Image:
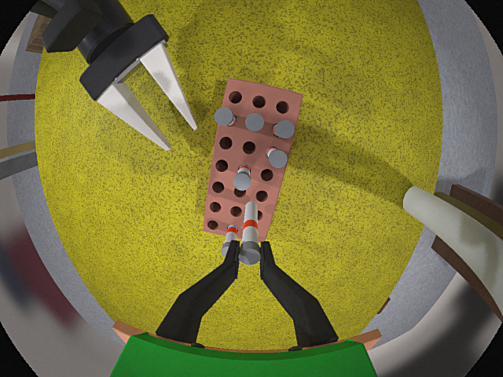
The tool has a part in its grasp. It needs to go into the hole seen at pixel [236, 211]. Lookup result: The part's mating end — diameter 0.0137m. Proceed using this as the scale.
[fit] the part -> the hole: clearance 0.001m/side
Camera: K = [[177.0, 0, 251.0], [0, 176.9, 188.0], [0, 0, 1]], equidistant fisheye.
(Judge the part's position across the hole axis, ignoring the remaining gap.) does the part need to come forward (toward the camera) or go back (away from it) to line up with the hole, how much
back, 16.4 mm
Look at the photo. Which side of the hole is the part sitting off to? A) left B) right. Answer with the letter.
B
